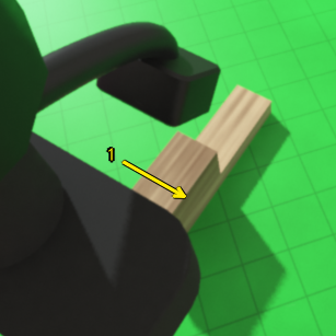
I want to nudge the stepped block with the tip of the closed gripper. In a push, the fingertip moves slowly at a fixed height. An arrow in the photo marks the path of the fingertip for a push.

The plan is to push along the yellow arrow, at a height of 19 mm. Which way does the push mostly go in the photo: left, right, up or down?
right

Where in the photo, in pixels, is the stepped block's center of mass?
[193, 172]

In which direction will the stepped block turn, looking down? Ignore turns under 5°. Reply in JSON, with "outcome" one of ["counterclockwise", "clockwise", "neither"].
{"outcome": "counterclockwise"}
